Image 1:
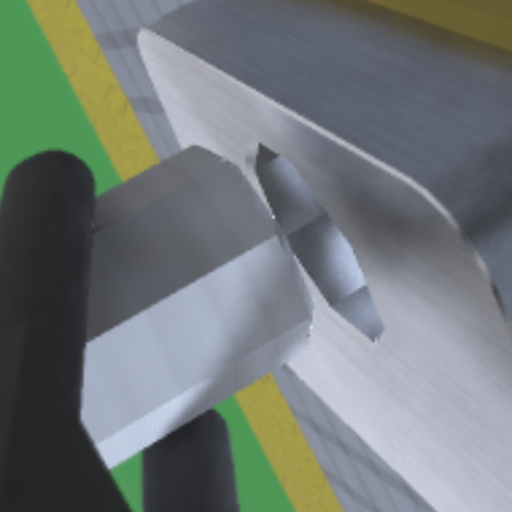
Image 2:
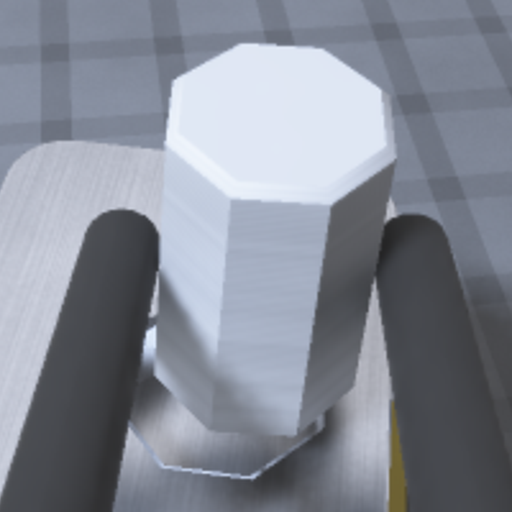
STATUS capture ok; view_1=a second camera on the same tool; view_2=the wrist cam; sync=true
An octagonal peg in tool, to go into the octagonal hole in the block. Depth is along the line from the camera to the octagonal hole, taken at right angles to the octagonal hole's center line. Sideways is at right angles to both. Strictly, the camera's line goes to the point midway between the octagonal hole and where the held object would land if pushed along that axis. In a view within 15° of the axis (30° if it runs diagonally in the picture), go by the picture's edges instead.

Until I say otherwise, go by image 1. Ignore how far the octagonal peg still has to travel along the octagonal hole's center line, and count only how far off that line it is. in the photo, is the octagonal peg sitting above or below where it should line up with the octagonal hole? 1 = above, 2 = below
1
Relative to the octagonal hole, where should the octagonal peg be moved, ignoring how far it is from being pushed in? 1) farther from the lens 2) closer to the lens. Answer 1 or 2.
1
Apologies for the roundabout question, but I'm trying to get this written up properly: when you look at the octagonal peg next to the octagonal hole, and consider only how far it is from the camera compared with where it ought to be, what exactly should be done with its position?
Move it farther from the camera
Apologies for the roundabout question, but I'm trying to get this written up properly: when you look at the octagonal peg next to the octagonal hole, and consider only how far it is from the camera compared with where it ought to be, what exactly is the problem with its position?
It's too close to the camera
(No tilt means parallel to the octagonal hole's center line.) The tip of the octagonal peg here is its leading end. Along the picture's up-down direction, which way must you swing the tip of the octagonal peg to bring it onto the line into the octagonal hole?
Upward
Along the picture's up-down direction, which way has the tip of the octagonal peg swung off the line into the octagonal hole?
Downward
